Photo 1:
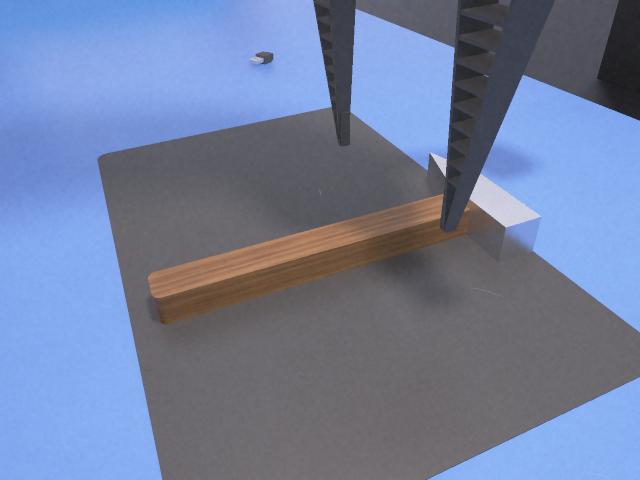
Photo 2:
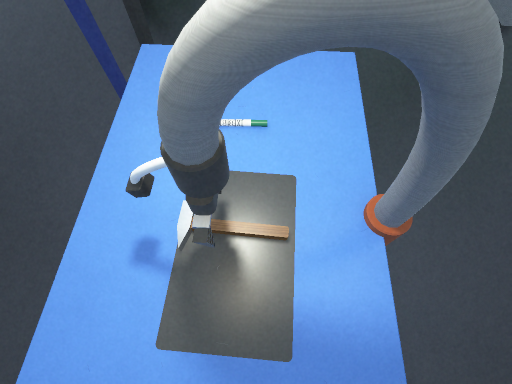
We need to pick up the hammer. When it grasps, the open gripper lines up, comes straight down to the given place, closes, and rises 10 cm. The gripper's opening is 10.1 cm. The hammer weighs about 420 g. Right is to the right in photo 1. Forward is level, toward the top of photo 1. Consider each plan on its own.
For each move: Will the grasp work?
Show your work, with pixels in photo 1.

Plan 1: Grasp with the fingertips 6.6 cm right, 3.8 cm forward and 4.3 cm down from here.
Open fingertips: [434, 173] and [536, 245]
Their height above the table: 0.5 cm
Way in: clear.
The fingers overlap it by 2.0 cm from their tips.
They meet a corner or a slope.
That's too steep for friction to hold.
Answer: No

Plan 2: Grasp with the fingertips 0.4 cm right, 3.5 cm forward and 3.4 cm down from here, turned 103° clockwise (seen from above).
Open fingertips: [311, 210] and [459, 187]
Their height above the table: 1.4 cm
Way in: a finger hits the hammer at [460, 171].
Answer: No

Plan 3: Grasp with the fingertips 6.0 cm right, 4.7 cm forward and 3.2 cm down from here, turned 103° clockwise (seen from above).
Open fingertips: [397, 195] and [537, 173]
Their height above the table: 1.6 cm
Way in: clear.
The fingers overlap it by 0.9 cm from their tips.
Width at the pads: 2.1 cm
Once gripped, the pads press on it about 15° from head-on.
Weight: about 420 g
Center of mass: [461, 211], 2.6 cm horizontally from the middle of where it's gripped
The pads can hold that.
Answer: Yes
